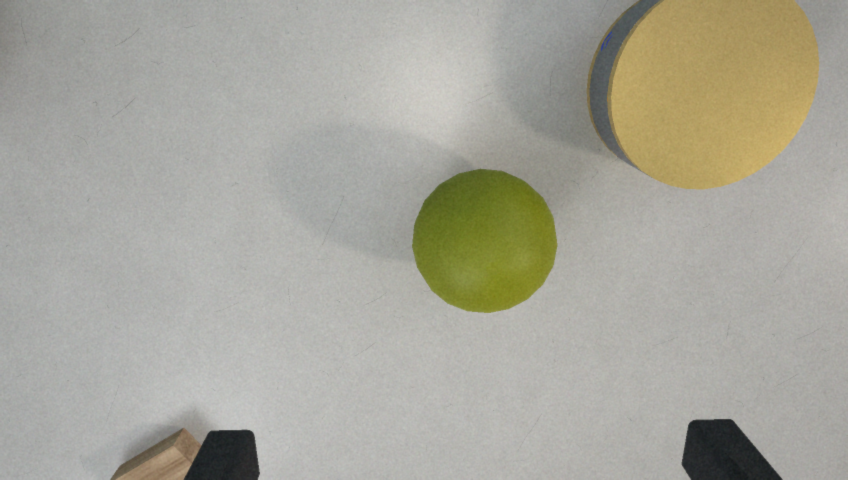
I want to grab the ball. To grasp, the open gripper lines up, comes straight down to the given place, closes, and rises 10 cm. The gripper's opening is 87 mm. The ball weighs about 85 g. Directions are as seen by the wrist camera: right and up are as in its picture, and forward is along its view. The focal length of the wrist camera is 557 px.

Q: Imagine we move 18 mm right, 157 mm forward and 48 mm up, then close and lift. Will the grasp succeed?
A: Yes

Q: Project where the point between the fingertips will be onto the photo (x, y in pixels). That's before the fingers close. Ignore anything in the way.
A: [480, 229]

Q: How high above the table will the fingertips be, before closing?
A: 14 mm
